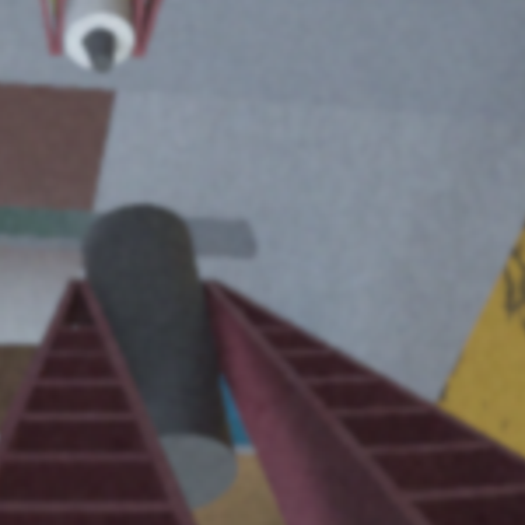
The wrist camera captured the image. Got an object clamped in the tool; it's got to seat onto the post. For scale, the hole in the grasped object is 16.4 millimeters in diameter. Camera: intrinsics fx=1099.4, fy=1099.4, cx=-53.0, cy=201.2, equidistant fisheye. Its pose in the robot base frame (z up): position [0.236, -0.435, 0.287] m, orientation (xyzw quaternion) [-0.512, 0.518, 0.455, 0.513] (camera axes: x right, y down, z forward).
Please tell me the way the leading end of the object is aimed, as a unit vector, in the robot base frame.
[0.69, 0.72, -0.03]

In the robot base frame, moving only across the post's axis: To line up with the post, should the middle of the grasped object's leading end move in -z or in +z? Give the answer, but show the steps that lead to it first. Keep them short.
Move right ≈ -1.6 mm, along [0.17, -0.23, -0.96]
Move away from the camera ≈ 0.5 mm, along [-0.64, 0.72, -0.29]
z: -1.6 × -0.96 + 0.5 × -0.29 = 1.4 mm
Answer: +z

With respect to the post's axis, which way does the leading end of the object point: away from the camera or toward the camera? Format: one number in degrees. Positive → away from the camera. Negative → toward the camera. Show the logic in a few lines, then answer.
Leading end at [136, 244]
30 mm back along its center line: [156, 377]
If it were straight, that would be at [154, 388]
The difference has a component of 9.9 px toward the camera
At about 3.76 px/mm, that's 9.9 / 3.76 = 2.6 mm
Its tail end leans asin(2.6 / 30) = 5° that way, so its leading end points away from the camera
Answer: 5

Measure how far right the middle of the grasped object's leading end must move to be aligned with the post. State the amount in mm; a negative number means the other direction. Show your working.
Leading end at [136, 244], post at [102, 64]
Gap along the axis ≈ 51.1 mm
Pushed straight on, it lands at [110, 61]
Its miss has a component of 7.9 px right
Scale that way ≈ 4.87 px/mm
Offset = 7.9 / 4.87 = 1.6 mm
Answer: -1.6

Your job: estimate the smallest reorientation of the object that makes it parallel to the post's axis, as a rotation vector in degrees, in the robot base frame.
[0, 0, -5]

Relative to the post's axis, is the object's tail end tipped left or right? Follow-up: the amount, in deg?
Right, 1°

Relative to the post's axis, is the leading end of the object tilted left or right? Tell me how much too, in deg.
Left, 1°

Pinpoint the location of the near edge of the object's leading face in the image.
[131, 202]

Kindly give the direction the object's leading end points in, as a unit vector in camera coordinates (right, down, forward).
[0.02, -0.64, 0.77]

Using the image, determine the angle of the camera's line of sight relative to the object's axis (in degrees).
43°

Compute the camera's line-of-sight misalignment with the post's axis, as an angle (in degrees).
38°

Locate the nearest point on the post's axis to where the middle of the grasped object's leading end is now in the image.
[127, 248]

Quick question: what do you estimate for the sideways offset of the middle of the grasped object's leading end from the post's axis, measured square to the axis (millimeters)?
1.7 mm
